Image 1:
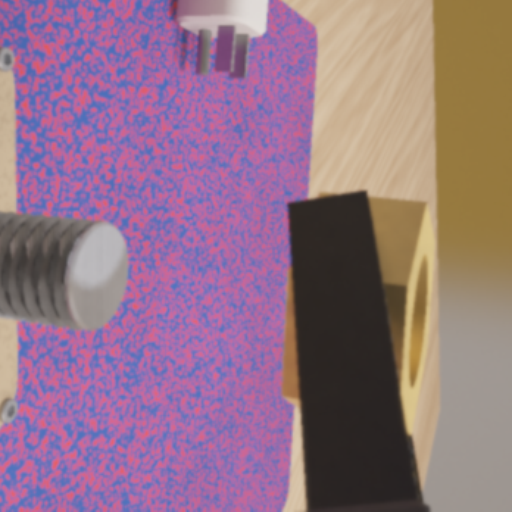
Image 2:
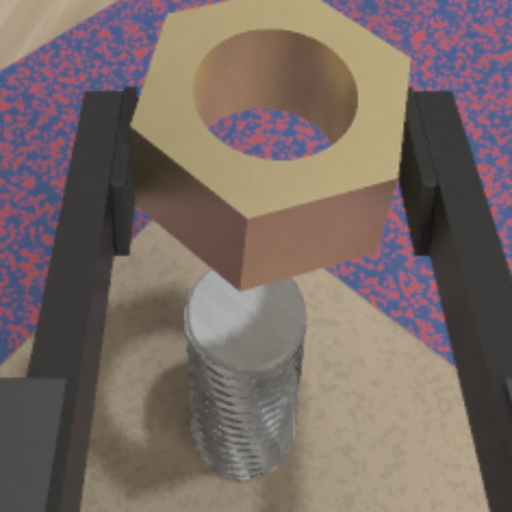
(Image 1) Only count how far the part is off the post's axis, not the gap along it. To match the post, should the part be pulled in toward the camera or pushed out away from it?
Pulled in
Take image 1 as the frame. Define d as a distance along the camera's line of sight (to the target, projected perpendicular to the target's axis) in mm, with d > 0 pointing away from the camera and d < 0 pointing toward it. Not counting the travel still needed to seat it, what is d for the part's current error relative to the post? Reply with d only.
2.4
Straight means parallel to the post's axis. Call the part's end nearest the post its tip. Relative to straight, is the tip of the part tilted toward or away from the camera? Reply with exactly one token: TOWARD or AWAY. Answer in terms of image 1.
TOWARD
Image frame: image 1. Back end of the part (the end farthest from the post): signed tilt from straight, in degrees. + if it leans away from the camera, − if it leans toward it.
2°
